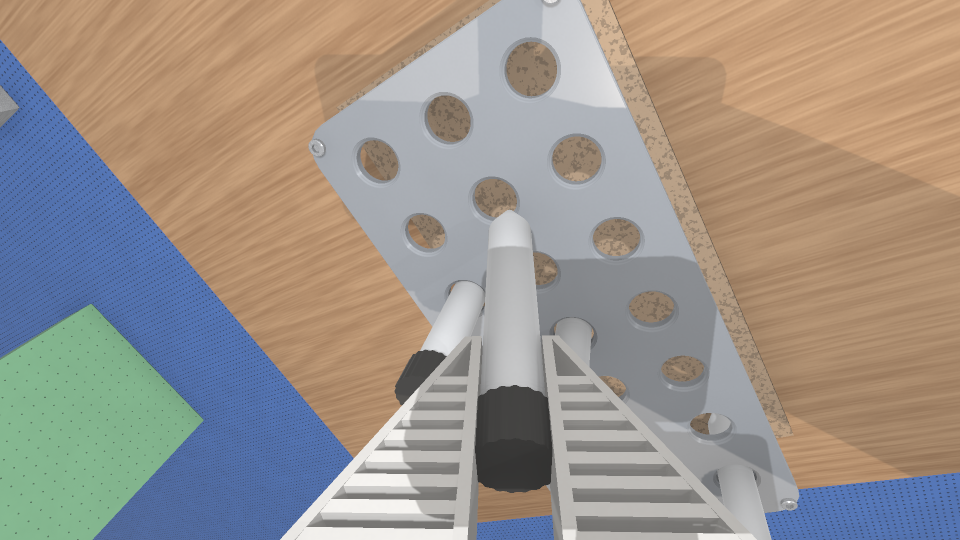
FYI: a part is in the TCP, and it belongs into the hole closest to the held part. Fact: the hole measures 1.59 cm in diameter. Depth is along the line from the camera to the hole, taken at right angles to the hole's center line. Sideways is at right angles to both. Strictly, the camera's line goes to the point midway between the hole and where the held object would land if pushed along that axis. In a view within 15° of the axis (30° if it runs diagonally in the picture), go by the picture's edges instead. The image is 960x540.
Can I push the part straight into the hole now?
No. Tilt the part's back end 12 degrees left, pivoting on its tip. Shift the part 6.8 mm left and 1.2 mm toward the camera. Then guide it straight in.
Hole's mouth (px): (493, 201)
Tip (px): (509, 214)
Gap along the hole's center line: 0.5 mm
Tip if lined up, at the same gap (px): (493, 202)
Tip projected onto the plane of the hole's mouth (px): (509, 213)
